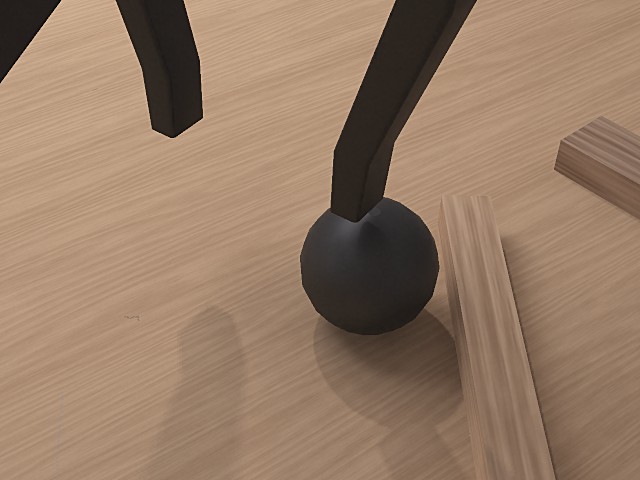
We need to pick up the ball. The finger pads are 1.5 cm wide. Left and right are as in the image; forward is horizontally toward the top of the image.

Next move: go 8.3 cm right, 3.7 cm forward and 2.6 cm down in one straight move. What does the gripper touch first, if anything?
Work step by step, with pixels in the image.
Path of the gripper's tip: (263, 161) to (504, 164)
Height above the table: 5.1 cm to 2.4 cm
Nothing is in the way.
Answer: Nothing
